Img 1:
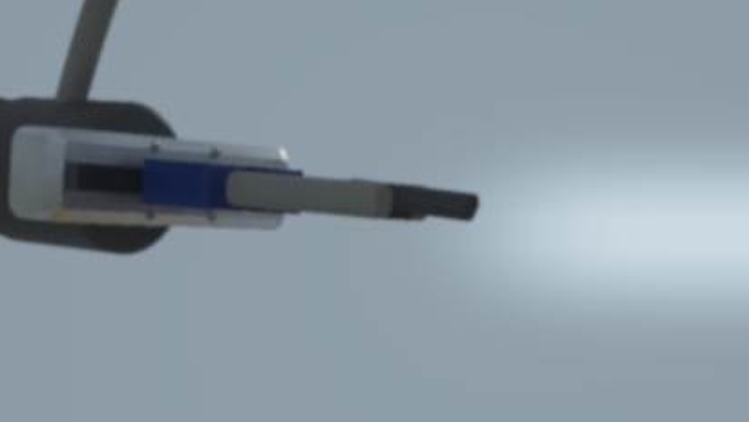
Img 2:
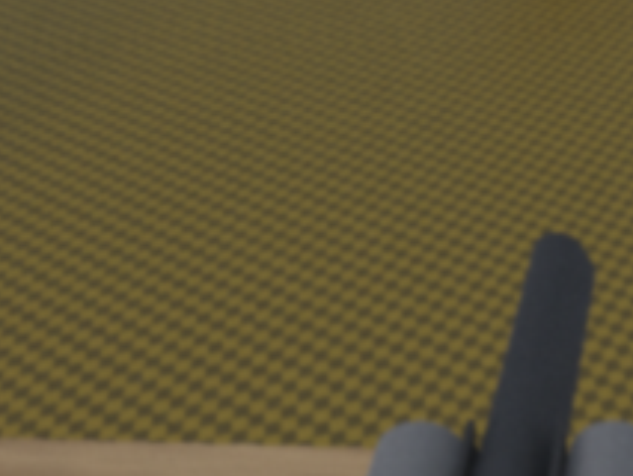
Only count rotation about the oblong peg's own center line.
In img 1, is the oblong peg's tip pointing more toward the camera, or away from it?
toward
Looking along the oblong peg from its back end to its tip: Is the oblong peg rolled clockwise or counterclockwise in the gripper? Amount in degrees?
counterclockwise, 29°
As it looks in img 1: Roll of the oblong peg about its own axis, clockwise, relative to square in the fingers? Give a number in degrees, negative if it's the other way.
29
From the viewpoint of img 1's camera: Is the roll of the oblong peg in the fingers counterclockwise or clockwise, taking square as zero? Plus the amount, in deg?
clockwise, 29°
